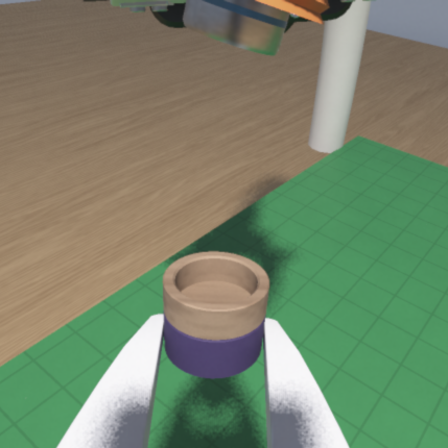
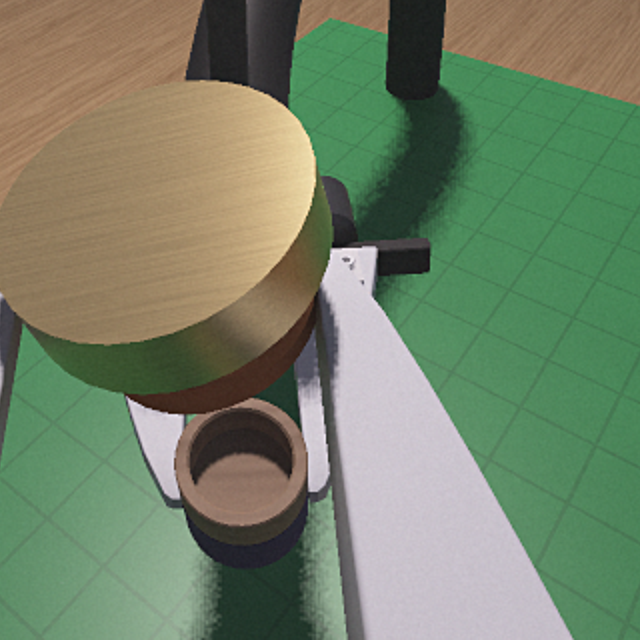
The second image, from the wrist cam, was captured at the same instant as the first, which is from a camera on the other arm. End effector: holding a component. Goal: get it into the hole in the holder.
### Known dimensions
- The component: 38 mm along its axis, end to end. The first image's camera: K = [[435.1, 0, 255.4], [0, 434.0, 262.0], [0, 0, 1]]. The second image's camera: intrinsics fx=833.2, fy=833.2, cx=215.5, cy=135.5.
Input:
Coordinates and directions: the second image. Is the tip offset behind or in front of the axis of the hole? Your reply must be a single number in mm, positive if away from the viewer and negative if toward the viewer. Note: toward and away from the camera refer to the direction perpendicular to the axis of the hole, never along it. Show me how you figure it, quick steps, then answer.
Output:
The second image: tip at (220, 335), hole at (240, 458)
The first image: tip at (230, 40), hole at (216, 277)
Let g be the gap along the axis, d the offset away from the second image's camera, and s the offset to the right in the second image
s ≈ -0.9 mm
In the second image it looks 20.6 mm out along the axis: 0.43 g + 0.9 d = 20.6
In the first image it looks 56.6 mm out along the axis: 0.83 g - 0.55 d - 0.05 s = 56.6
Solving: g = 63.3 mm, d = -7.3 mm
So: -7.3
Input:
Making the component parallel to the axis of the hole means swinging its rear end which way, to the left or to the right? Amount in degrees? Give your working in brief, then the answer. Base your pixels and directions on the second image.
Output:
Tip at (220, 335)
30 mm back along its center line: (166, 230)
If it were straight, that would be at (206, 226)
The difference has a component of 40.1 px to the left
At about 6.53 px/mm, that's 40.1 / 6.53 = 6.1 mm
Its rear end leans asin(6.1 / 30) = 12° that way, so its tip points to the right
So: right, 12°
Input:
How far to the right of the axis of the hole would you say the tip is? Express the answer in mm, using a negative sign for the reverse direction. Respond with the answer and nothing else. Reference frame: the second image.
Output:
-0.9
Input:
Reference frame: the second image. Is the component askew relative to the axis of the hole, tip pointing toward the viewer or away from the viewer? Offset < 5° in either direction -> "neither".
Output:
neither
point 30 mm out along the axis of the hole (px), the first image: (221, 182)
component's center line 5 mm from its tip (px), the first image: (236, 16)
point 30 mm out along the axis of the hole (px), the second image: (232, 393)
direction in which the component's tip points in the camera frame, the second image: [0.28, 0.70, 0.66]
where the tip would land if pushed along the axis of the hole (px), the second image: (240, 488)
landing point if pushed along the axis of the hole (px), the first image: (218, 265)
